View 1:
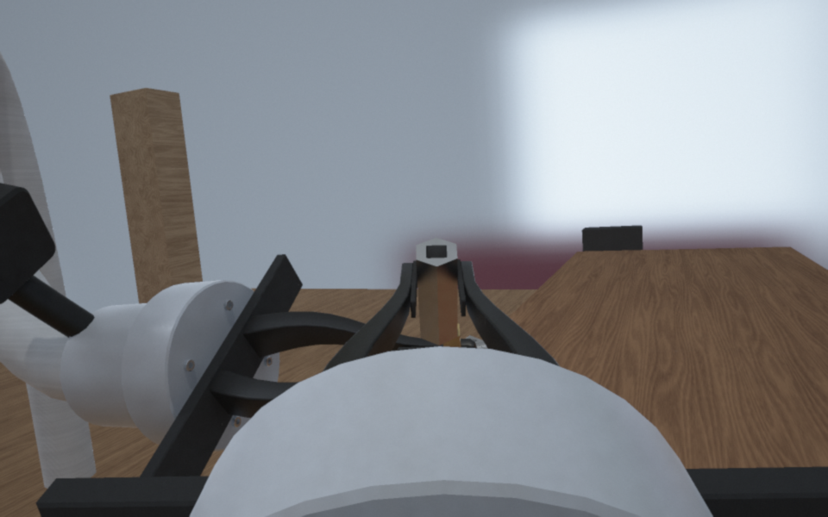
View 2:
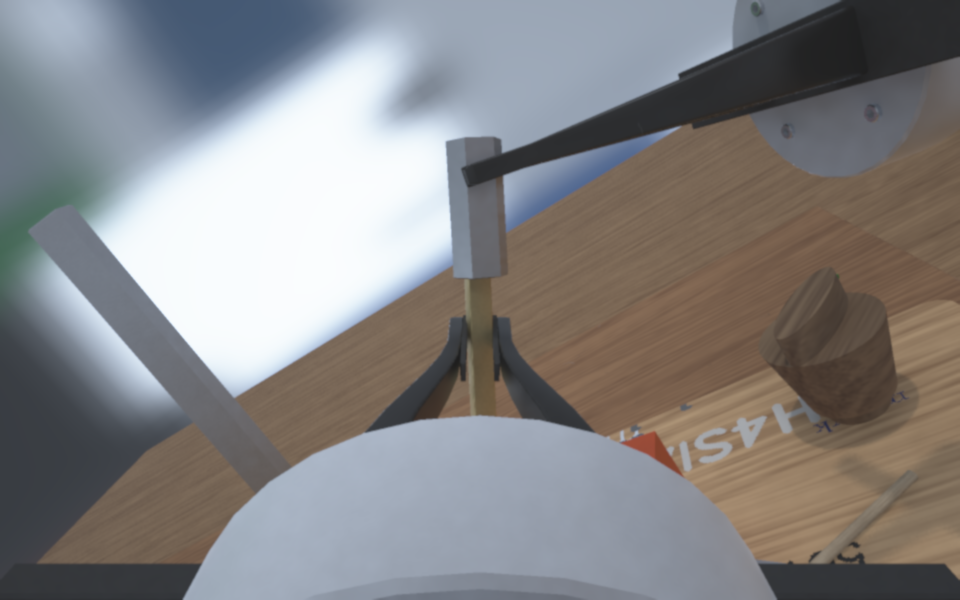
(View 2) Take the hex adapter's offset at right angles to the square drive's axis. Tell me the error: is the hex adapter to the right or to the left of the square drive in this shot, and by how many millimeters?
To the right, 1 millimeter
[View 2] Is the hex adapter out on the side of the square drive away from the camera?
No
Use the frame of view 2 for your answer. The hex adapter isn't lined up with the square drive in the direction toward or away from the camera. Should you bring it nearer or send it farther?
Farther
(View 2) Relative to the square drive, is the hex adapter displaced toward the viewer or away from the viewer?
Toward the viewer
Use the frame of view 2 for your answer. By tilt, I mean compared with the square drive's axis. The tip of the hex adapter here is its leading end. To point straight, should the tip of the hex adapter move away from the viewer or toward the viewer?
away
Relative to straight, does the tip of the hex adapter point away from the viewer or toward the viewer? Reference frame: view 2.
toward
